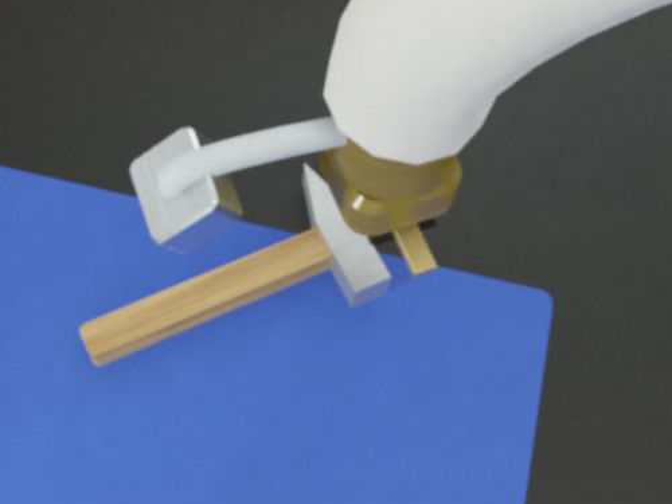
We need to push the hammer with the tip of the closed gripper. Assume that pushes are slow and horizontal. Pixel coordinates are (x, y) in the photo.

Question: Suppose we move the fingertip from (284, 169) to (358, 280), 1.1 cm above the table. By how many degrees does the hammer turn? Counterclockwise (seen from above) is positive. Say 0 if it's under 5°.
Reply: 0
